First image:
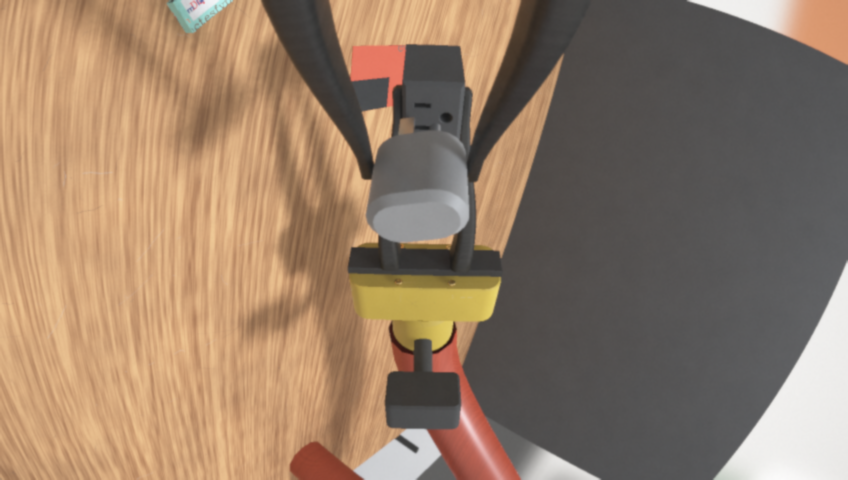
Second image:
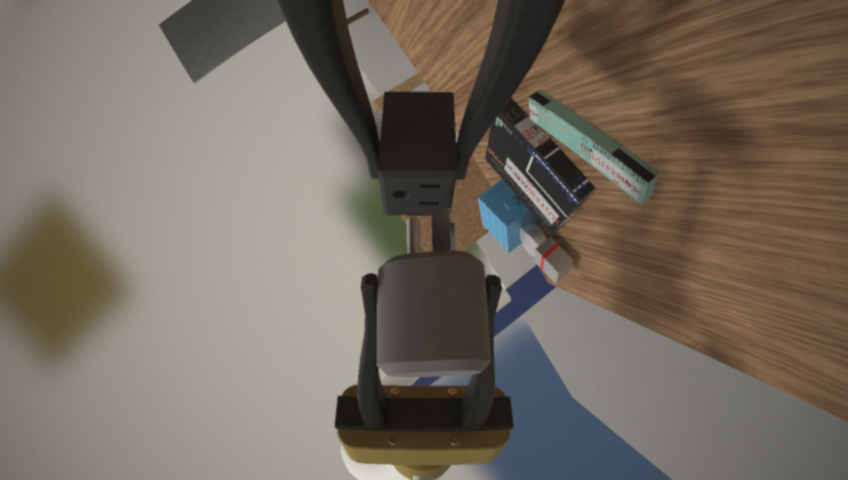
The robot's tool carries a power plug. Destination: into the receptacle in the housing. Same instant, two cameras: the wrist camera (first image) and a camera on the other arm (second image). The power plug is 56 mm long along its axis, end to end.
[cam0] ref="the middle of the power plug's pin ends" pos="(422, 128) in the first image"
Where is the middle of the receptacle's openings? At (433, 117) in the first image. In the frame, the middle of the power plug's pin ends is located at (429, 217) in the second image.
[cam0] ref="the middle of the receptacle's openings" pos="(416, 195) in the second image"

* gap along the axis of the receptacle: 9.2 mm
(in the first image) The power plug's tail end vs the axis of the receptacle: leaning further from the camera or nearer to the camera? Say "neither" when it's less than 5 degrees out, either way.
neither
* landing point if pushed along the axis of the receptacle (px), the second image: (429, 195)
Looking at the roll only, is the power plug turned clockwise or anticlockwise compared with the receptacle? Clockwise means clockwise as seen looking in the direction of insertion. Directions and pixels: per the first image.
anticlockwise
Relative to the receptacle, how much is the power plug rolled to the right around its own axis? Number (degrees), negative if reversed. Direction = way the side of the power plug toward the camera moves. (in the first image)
-13
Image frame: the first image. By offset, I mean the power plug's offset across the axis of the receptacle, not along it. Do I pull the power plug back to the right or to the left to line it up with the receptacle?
right
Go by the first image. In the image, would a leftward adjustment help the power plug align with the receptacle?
No
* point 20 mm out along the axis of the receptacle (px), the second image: (415, 244)
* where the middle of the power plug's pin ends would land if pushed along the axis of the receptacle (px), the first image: (422, 116)
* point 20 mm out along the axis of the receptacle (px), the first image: (433, 144)
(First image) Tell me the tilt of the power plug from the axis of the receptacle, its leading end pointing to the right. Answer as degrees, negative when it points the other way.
1
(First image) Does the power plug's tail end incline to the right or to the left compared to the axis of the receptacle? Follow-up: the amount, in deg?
left, 1 degree
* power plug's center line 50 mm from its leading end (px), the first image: (417, 211)
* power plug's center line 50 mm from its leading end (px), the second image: (433, 356)
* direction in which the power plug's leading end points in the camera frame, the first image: [0.03, -0.78, 0.63]
